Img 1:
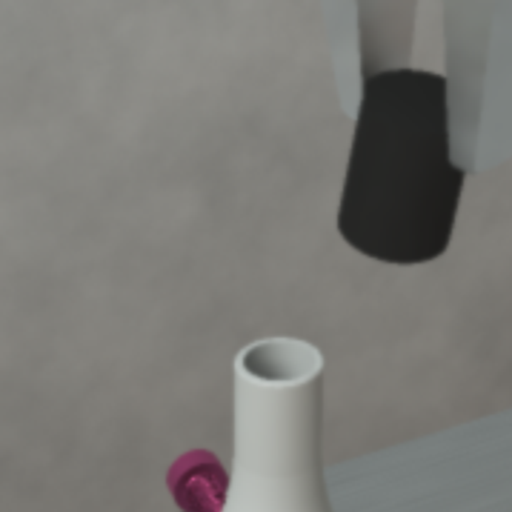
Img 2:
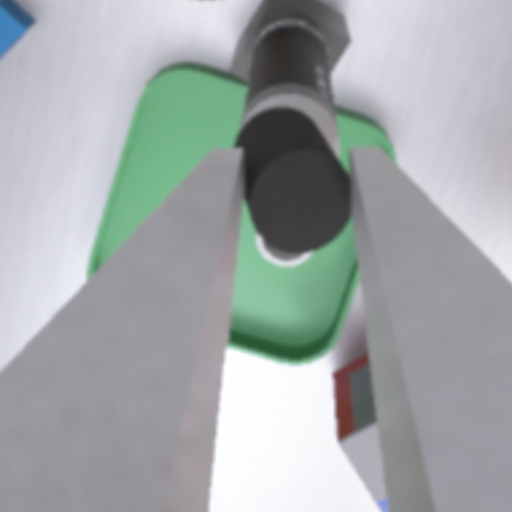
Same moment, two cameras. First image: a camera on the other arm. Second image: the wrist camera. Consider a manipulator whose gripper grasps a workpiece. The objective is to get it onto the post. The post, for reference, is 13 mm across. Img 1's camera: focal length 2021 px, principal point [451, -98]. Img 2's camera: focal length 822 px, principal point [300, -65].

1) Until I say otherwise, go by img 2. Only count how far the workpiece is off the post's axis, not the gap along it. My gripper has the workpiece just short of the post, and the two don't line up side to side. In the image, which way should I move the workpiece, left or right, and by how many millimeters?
Right, 2.2 mm

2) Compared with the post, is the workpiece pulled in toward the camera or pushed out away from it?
Pulled in

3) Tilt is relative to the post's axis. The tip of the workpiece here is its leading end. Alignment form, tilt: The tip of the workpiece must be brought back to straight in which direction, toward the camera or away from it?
The tip must be brought back 2° toward the camera.

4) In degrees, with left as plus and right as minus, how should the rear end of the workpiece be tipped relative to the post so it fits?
+11°

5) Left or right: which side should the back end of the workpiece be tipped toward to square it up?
Left
